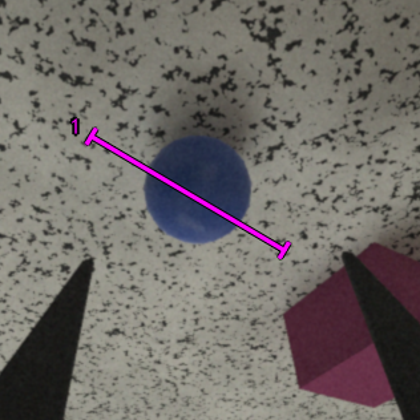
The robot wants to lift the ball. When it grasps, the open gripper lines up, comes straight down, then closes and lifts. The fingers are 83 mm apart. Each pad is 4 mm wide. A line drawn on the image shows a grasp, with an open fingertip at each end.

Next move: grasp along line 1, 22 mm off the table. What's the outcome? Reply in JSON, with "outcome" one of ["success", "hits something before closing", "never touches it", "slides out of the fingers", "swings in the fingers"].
{"outcome": "success"}
